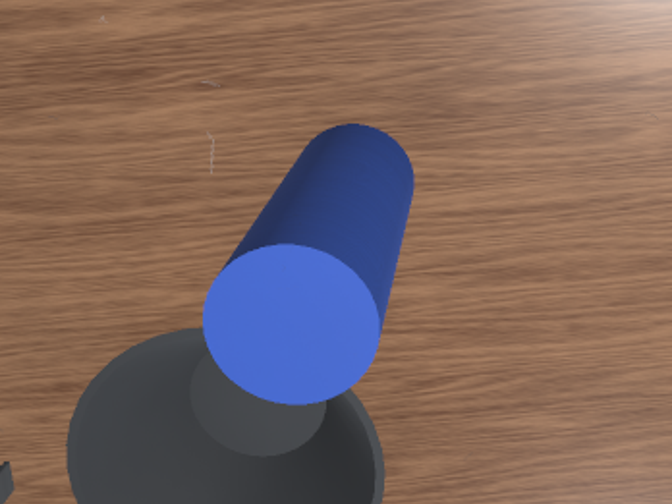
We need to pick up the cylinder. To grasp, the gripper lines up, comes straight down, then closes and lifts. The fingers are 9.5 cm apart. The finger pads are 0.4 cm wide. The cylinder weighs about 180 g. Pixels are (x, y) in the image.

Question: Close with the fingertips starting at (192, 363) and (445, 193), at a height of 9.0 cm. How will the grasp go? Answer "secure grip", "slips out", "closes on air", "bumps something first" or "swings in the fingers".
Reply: secure grip
